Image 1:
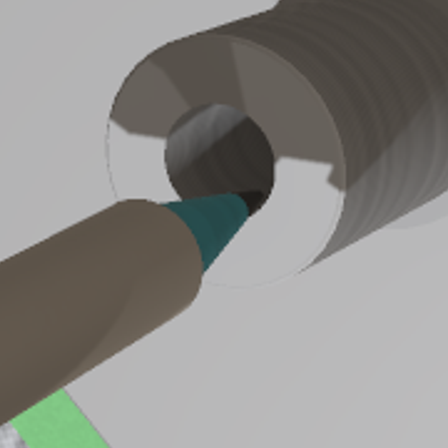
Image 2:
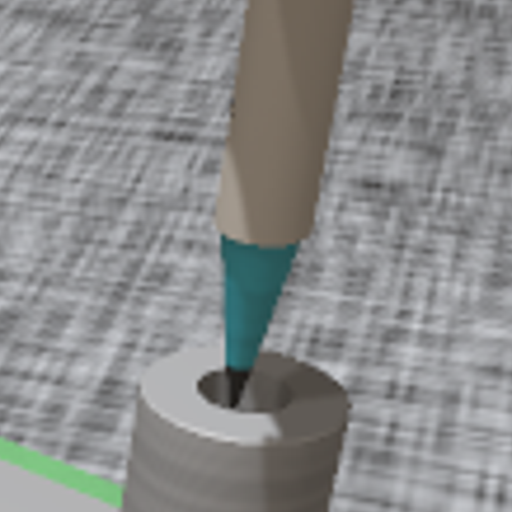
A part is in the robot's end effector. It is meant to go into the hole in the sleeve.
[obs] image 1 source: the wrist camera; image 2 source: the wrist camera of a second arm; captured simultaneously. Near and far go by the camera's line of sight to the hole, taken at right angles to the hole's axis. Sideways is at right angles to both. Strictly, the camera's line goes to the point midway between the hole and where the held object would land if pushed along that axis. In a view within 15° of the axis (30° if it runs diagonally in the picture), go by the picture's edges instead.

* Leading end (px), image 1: (258, 195)
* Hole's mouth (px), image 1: (219, 162)
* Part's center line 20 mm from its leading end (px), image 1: (153, 254)
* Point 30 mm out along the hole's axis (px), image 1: (41, 239)
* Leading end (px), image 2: (232, 406)
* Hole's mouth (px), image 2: (245, 390)
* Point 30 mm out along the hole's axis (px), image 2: (293, 131)
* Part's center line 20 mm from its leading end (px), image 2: (260, 238)
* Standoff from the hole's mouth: 0 mm
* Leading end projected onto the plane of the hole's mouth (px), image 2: (232, 407)
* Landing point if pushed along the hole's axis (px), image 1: (259, 195)
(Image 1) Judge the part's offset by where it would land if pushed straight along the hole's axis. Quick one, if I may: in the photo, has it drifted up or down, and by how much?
Down, 4 mm
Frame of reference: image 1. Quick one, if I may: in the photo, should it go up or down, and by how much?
Up, 4 mm
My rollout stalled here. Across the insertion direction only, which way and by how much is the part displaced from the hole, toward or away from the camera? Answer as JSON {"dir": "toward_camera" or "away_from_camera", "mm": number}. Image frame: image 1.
{"dir": "toward_camera", "mm": 2}
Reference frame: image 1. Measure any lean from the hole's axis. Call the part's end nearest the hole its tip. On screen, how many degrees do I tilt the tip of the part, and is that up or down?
2°, down
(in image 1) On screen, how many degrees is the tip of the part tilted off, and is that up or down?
2°, up
